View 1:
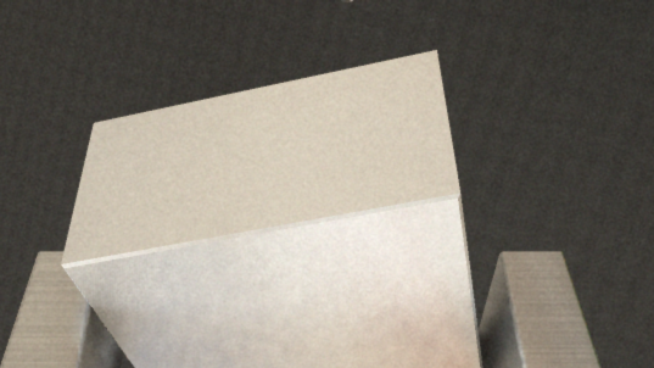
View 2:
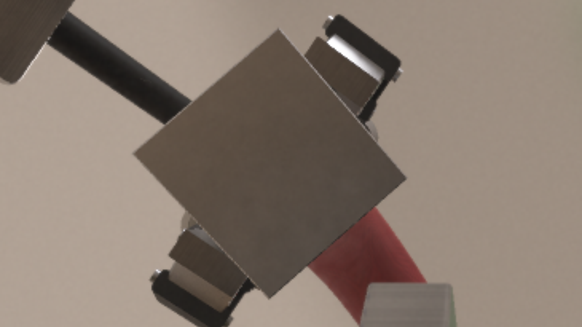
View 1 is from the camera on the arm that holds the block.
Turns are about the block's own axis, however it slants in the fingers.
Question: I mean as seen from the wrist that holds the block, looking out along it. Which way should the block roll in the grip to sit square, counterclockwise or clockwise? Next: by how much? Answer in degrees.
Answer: 14° clockwise
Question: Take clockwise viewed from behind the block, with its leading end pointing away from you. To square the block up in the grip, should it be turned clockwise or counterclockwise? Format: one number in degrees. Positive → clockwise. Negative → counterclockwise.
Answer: +14
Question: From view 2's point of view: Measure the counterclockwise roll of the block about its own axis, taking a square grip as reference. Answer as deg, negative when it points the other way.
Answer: -14
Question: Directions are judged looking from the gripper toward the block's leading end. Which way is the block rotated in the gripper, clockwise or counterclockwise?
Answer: counterclockwise
